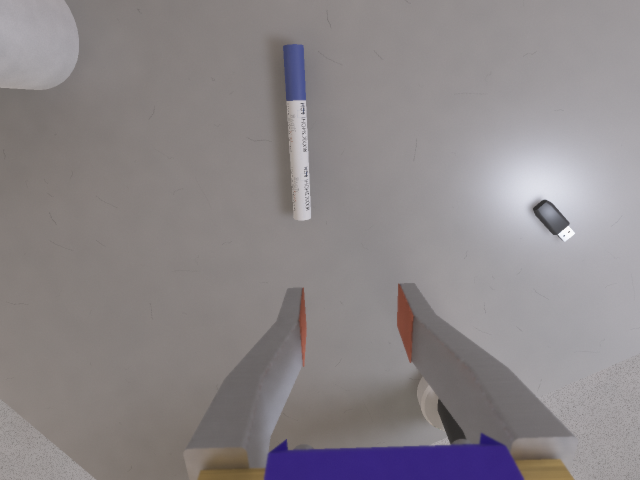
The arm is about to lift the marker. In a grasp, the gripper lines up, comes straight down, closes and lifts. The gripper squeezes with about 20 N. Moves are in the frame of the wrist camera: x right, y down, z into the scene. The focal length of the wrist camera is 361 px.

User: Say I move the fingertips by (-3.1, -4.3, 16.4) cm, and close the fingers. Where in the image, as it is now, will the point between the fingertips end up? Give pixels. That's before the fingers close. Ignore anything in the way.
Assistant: (302, 226)

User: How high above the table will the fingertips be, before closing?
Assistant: 0.8 cm

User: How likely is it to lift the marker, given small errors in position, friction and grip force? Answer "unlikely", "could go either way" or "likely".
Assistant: could go either way

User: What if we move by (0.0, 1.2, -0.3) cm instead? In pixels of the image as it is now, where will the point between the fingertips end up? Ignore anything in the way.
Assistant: (352, 334)

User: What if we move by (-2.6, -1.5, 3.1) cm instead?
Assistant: (299, 269)
